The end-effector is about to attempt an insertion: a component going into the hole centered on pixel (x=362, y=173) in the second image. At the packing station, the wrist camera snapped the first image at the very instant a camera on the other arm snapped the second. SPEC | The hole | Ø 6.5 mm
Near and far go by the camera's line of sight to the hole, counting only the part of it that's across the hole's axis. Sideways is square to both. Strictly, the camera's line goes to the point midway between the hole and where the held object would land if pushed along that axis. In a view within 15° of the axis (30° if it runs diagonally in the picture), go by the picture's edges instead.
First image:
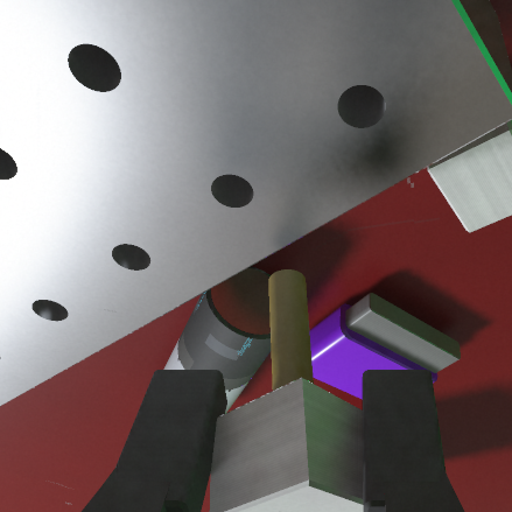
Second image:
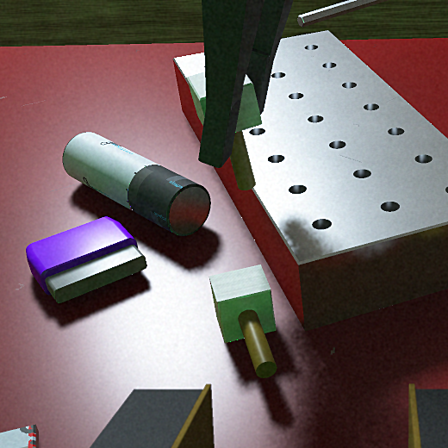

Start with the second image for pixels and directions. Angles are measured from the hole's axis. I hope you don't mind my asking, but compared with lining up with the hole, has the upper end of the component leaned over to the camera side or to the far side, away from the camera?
Camera side
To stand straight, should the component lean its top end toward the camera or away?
away
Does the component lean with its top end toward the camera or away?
toward
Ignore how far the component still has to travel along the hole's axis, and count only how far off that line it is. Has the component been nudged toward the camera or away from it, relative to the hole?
Toward it
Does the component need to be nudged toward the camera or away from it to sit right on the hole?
Away from it
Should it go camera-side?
No.
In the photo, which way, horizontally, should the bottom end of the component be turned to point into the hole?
Left
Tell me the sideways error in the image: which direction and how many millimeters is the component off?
Left, 40.6 mm
